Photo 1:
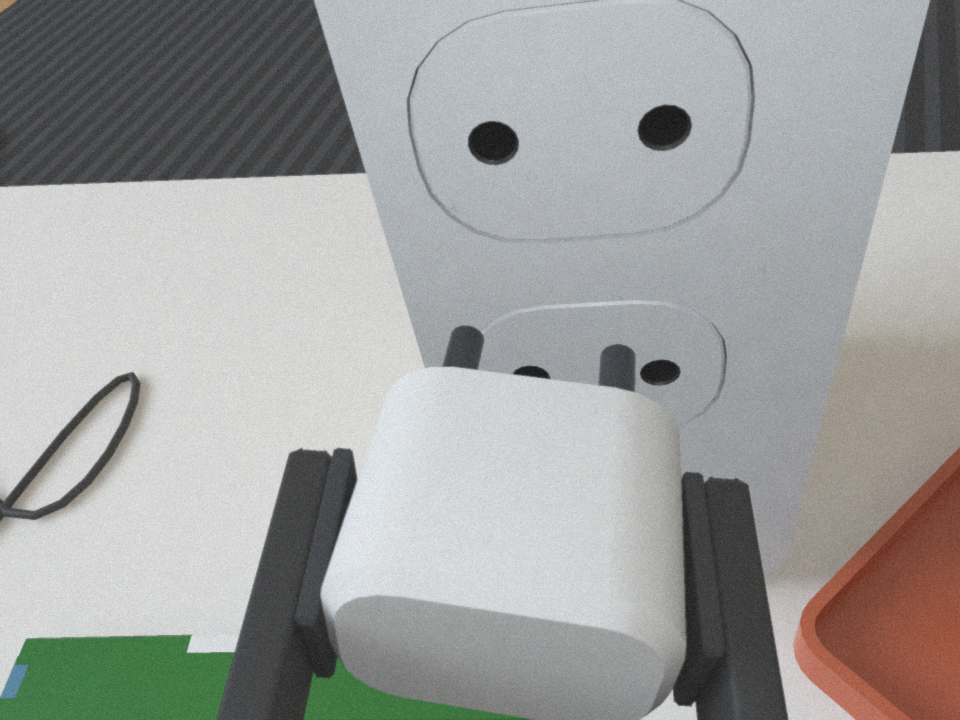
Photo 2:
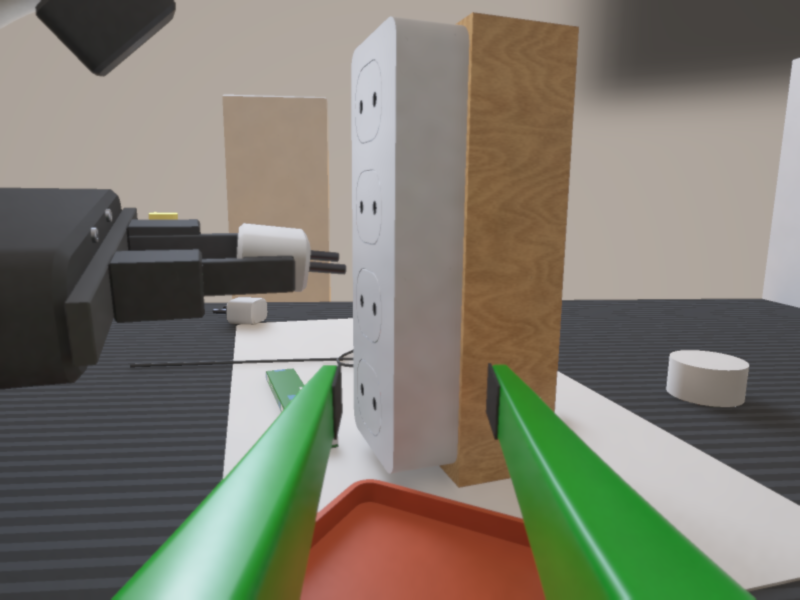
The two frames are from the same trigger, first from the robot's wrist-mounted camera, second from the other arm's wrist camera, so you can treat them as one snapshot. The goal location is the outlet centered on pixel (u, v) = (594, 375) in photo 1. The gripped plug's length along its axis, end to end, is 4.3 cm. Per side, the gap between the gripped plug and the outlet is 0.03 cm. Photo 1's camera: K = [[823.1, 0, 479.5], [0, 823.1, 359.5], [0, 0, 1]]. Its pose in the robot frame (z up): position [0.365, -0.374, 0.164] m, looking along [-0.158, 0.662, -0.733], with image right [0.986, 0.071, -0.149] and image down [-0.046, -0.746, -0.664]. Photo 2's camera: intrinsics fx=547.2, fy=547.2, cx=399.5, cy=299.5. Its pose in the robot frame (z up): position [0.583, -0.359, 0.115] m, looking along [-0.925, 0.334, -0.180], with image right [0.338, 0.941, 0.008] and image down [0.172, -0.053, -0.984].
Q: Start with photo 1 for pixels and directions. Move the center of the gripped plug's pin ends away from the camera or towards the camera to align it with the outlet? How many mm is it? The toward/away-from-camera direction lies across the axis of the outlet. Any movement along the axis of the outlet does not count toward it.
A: Away, 17 mm

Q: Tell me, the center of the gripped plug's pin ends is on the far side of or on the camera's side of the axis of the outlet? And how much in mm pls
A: Camera's side, 17 mm

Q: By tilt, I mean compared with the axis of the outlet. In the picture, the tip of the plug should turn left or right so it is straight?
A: left

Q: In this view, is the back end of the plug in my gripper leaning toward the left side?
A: Yes

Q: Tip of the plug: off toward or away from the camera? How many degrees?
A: Away, 6°

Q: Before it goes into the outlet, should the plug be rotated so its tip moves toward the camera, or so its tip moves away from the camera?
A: It should be rotated so its tip moves toward the camera.

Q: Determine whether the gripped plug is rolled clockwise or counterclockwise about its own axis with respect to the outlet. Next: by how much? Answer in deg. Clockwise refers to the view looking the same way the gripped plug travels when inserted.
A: Clockwise, 10 deg

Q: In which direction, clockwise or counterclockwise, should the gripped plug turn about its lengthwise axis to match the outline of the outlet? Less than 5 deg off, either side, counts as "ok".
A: Counterclockwise
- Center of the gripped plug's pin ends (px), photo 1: [542, 345]
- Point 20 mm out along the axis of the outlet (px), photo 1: [597, 490]
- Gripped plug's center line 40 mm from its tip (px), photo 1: [498, 636]
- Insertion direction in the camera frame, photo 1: [0.07, -0.75, 0.66]
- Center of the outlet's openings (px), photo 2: [368, 305]
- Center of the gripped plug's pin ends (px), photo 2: [342, 263]
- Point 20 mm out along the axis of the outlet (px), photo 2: [321, 307]
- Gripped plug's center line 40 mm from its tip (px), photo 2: [244, 255]
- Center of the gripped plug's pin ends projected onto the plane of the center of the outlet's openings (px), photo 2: [364, 262]
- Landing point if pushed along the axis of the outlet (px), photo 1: [543, 292]
